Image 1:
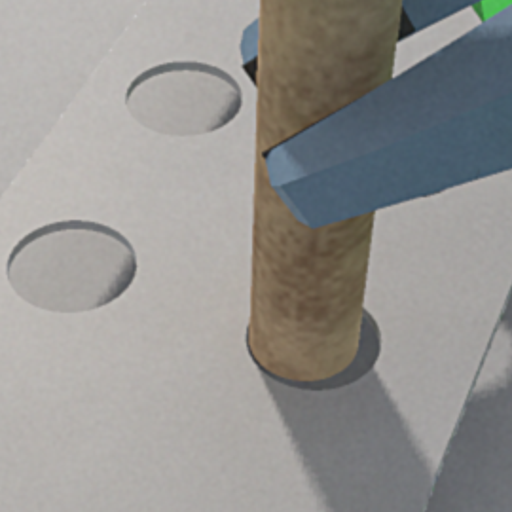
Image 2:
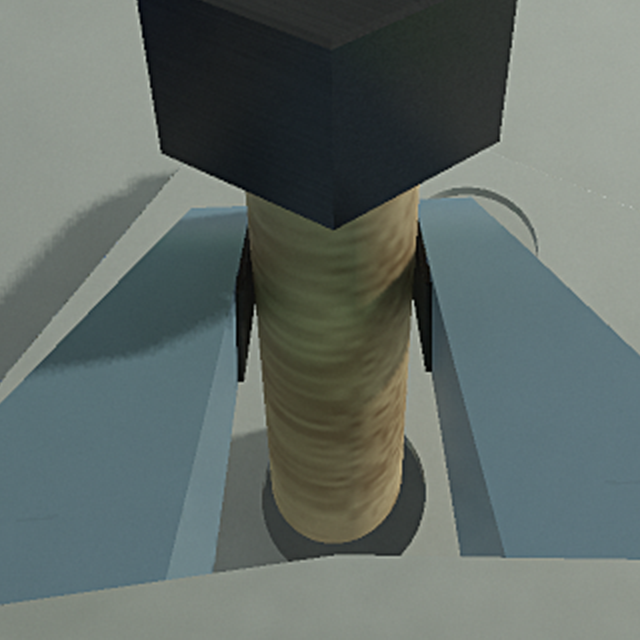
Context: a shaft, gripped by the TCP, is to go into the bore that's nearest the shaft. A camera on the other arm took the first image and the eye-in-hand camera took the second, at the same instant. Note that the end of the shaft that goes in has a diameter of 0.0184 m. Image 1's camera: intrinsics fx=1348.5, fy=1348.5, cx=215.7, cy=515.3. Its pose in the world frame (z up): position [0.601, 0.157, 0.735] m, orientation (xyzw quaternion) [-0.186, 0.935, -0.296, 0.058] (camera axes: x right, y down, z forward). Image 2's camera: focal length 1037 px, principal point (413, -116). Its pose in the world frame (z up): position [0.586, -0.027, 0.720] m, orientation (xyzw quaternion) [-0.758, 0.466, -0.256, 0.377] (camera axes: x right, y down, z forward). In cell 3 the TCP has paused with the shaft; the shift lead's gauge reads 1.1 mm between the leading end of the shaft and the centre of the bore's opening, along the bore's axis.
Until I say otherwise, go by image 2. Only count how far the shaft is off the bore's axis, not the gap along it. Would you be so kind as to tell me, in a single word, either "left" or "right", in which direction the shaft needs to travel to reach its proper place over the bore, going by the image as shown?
right
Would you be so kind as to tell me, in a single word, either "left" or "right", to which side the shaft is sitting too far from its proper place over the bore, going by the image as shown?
left
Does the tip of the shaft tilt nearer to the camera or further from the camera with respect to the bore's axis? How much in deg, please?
0°
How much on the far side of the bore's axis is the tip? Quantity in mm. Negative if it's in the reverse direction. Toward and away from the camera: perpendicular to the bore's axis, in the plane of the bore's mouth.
2
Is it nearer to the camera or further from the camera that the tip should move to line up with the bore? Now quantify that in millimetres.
2 mm nearer
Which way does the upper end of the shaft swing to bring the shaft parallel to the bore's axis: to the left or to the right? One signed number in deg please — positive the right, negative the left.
0
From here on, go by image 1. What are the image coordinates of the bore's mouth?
(313, 338)
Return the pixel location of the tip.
(303, 339)
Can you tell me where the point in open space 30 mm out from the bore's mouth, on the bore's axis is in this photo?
(325, 202)
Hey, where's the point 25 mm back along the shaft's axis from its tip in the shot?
(312, 228)
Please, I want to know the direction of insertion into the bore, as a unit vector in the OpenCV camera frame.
[0.00, 0.58, 0.82]
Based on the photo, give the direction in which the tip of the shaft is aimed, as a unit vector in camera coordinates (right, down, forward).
[0.00, 0.58, 0.82]
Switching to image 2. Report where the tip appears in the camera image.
(336, 472)
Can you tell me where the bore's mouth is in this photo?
(344, 489)
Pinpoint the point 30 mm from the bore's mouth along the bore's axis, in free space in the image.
(343, 375)
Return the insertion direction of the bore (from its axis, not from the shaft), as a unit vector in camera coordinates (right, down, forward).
[-0.04, 0.81, 0.58]
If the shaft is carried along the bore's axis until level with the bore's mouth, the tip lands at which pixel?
(336, 475)
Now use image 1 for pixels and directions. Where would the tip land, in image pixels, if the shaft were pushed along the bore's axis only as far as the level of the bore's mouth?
(303, 344)
